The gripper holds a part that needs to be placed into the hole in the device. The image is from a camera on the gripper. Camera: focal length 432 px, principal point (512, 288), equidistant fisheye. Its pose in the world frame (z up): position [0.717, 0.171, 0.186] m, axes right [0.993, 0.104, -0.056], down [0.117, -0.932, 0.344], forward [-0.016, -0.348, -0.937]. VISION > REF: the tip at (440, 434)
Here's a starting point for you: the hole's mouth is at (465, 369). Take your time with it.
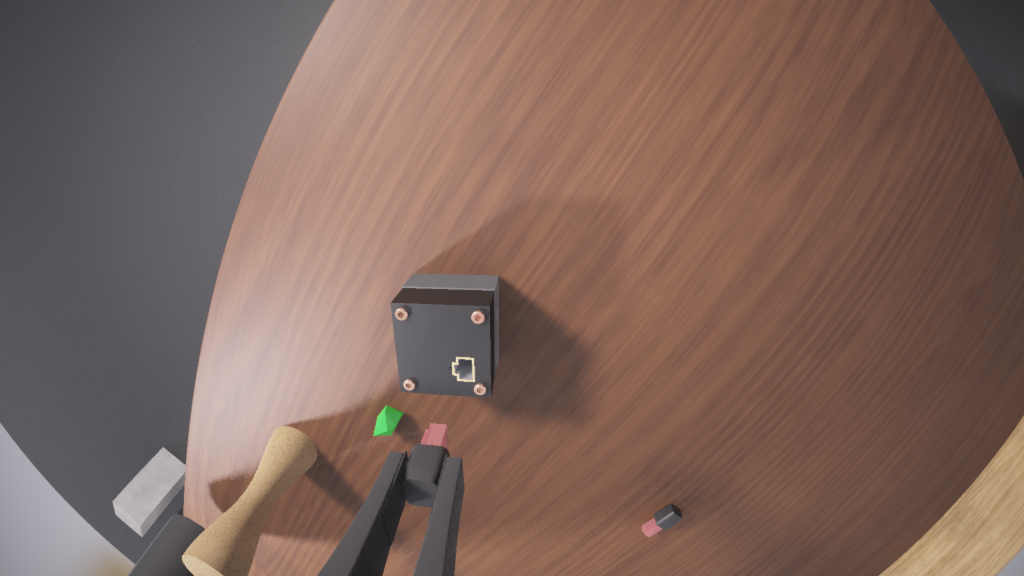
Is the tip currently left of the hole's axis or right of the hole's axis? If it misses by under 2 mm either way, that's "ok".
left
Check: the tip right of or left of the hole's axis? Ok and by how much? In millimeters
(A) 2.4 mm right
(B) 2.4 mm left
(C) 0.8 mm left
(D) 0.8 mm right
B
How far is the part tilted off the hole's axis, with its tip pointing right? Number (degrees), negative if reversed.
0.4
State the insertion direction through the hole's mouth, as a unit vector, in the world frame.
[0.00, 0.00, -1.00]
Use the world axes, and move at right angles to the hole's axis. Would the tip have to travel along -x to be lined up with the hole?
no
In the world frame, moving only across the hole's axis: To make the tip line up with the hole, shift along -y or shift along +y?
-y
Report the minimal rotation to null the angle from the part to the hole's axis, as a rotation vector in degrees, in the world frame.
[0, 0, 0]
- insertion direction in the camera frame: [0.06, -0.34, 0.94]
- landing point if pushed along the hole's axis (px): (461, 365)
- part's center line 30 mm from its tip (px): (423, 488)
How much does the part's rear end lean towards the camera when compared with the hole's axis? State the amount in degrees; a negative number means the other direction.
0.2
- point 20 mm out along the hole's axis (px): (459, 391)
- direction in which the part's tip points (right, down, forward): [0.06, -0.34, 0.94]
